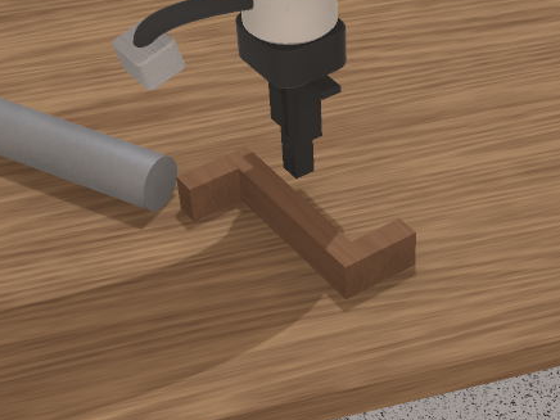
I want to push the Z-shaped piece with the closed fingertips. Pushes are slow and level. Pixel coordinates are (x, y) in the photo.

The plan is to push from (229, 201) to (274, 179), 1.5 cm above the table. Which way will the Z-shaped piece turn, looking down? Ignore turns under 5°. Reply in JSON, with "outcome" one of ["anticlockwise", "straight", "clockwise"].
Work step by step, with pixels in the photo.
In the photo, it goes mostly right.
The center of mass is at (294, 219).
The push's line passes above the center of mass.
Pushing right, above the center of mass, turns it clockwise.
Answer: {"outcome": "clockwise"}
